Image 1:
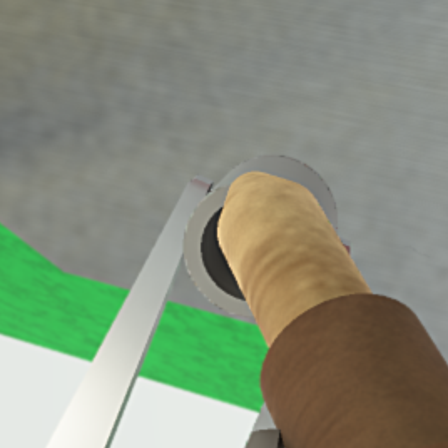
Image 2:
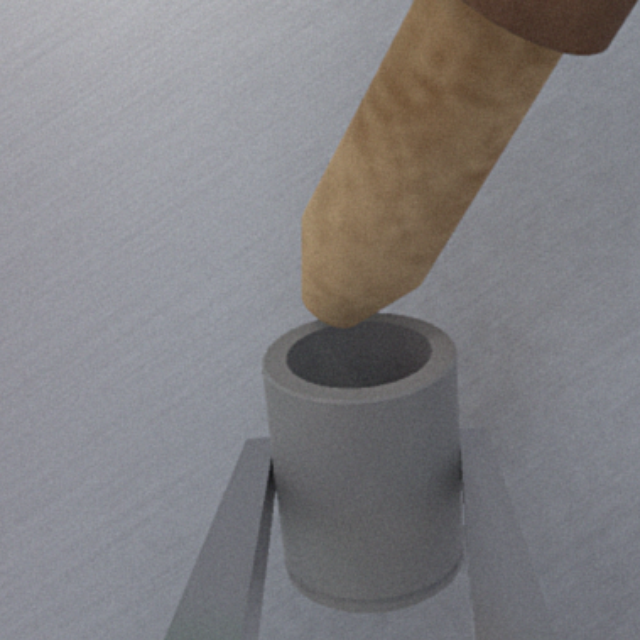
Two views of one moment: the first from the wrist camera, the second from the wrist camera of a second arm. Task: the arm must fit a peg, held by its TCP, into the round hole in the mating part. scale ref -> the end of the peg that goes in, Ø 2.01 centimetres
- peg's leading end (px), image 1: (252, 193)
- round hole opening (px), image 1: (254, 250)
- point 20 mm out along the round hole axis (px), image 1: (239, 273)
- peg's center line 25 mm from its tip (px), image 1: (290, 263)
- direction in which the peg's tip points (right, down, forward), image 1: [-0.40, -0.61, 0.68]
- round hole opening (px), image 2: (359, 353)
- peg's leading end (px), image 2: (330, 305)
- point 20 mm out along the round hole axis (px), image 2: (349, 223)
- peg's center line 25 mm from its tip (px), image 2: (404, 176)
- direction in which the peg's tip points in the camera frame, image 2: [-0.46, 0.68, 0.58]
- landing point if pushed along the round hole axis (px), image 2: (332, 321)
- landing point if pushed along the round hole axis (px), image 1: (254, 191)
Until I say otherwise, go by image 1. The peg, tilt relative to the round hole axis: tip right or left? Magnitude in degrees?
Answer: 22 degrees left
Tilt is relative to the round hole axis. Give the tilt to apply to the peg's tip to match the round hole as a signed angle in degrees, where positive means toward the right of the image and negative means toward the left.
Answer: +22°
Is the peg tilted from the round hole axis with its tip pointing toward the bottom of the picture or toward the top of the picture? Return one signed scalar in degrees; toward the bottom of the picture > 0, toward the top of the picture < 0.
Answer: -22
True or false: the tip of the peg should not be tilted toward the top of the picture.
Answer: True
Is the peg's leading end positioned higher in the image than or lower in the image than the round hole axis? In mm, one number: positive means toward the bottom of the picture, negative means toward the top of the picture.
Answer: -12.0
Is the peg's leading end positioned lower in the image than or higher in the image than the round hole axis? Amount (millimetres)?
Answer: 12.0 mm higher
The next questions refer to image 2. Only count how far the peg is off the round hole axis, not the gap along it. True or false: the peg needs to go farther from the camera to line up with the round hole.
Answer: False
